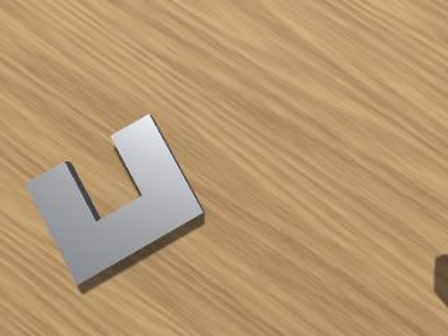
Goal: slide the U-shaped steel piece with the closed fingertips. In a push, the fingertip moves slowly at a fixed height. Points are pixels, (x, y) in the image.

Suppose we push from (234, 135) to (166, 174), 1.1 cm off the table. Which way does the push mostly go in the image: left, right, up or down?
left

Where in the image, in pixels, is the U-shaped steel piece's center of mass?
(119, 203)

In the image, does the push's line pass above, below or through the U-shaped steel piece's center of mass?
Through it

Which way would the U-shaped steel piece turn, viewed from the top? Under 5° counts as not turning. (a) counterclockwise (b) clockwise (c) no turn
c
